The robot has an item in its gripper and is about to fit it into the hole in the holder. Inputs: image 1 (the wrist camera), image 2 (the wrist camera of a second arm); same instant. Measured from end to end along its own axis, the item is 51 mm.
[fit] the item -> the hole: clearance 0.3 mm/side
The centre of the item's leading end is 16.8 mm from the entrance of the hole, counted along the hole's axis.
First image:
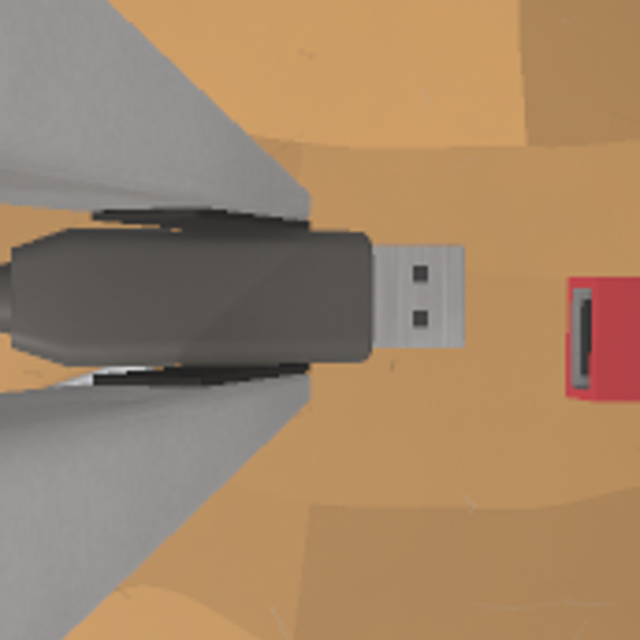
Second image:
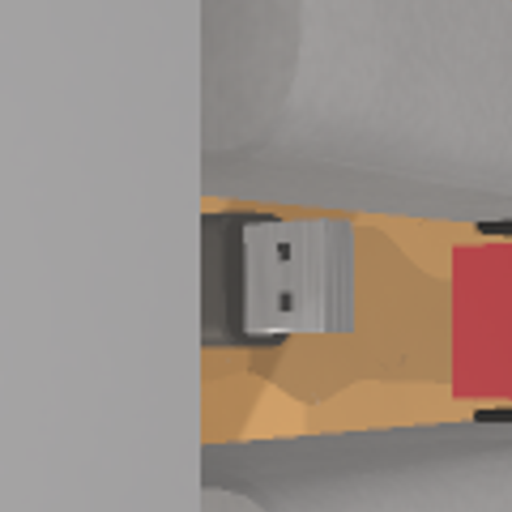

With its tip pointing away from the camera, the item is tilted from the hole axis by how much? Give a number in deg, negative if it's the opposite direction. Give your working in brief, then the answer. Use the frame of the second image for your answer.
Tip at (340, 275)
20 mm back along its center line: (209, 282)
If it were straight, that would be at (200, 277)
The difference has a component of 7.9 px further from the camera
At about 6.96 px/mm, that's 7.9 / 6.96 = 1.1 mm
Its tail end leans asin(1.1 / 20) = 3° that way, so its tip points nearer to the camera
Answer: -3

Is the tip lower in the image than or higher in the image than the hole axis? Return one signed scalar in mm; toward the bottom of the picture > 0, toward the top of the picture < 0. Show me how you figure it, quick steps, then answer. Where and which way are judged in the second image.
Tip at (340, 275), hole at (475, 321)
Gap along the axis ≈ 16.8 mm
Pushed straight in, it lands at (470, 274)
Its miss has a component of 47.7 px toward the top of the picture
Scale that way ≈ 9.83 px/mm
Offset = 47.7 / 9.83 = 4.9 mm
Answer: -4.9

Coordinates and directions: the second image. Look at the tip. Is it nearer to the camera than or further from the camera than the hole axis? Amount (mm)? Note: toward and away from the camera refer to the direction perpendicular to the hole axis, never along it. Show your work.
The second image: tip at (340, 275), hole at (475, 321)
The first image: tip at (459, 296), hole at (581, 338)
Let g be the gap along the axis, d the offset away from the second image's camera, and s the offset downward in the second image
s ≈ -4.9 mm
In the second image it looks 14.1 mm out along the axis: 0.81 g - 0.59 d - 0.01 s = 14.1
In the first image it looks 14.3 mm out along the axis: 0.88 g + 0.47 d + 0.02 s = 14.3
Solving: g = 16.8 mm, d = -0.8 mm
Answer: 0.8 mm nearer
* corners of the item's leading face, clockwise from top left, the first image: (453, 246), (465, 245), (466, 347), (453, 346)
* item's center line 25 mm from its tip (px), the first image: (252, 297)
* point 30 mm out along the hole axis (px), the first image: (351, 335)
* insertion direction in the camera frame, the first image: [0.95, 0.02, 0.31]
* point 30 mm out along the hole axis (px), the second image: (253, 320)
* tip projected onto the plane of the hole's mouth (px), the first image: (585, 299)

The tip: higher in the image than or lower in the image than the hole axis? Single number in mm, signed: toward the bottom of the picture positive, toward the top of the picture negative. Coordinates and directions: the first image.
-4.8
